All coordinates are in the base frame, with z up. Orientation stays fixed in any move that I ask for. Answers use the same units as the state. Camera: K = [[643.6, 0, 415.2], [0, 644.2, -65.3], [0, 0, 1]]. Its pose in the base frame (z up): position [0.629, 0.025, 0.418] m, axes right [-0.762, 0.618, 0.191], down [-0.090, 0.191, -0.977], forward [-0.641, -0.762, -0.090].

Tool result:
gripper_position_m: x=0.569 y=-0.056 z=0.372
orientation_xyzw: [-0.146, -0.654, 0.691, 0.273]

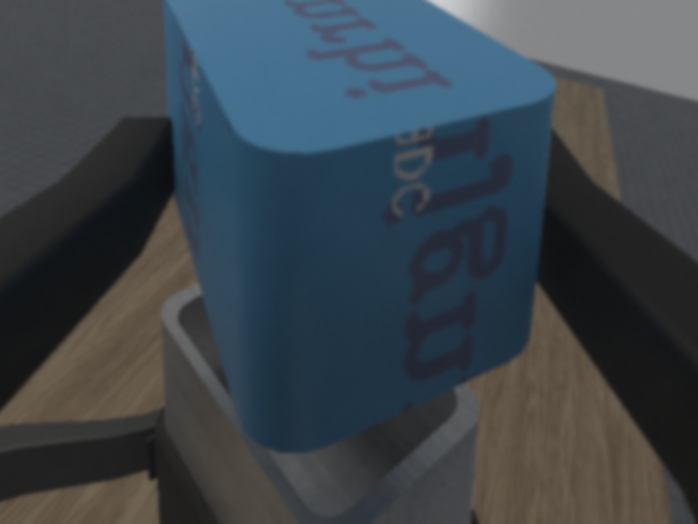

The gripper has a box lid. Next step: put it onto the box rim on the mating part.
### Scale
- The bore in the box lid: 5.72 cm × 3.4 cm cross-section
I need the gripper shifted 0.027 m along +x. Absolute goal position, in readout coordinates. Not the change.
x=0.596 y=-0.056 z=0.372
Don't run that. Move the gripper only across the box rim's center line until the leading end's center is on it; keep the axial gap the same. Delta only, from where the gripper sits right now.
x=-0.003 y=-0.009 z=0.000
